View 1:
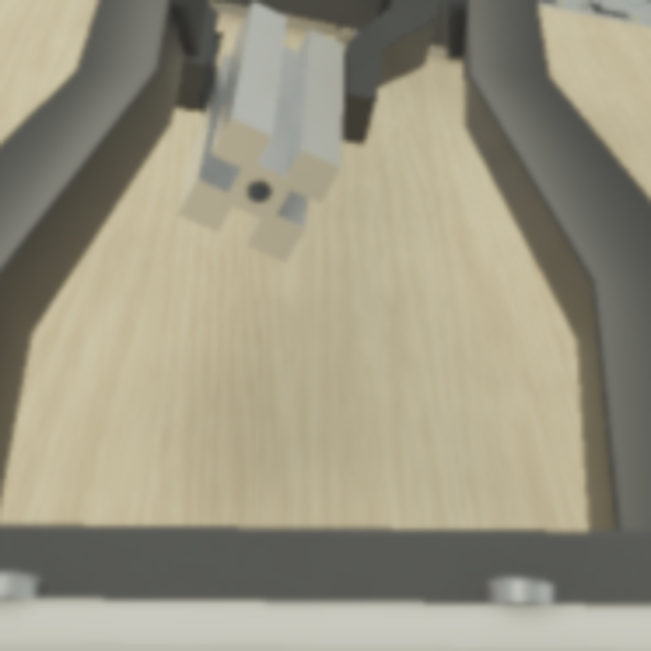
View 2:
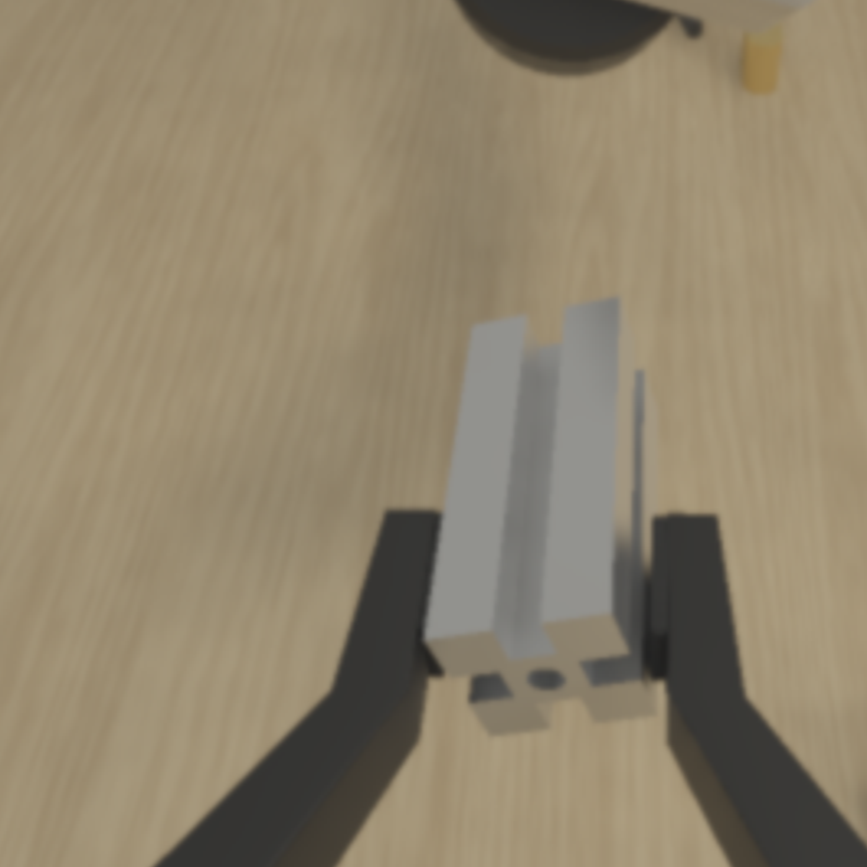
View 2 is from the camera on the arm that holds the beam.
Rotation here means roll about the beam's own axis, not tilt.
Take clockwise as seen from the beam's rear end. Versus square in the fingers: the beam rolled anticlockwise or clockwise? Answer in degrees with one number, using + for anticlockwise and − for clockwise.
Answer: 15

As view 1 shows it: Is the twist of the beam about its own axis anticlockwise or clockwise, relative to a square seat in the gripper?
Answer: Clockwise

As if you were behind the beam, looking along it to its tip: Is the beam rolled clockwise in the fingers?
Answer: No
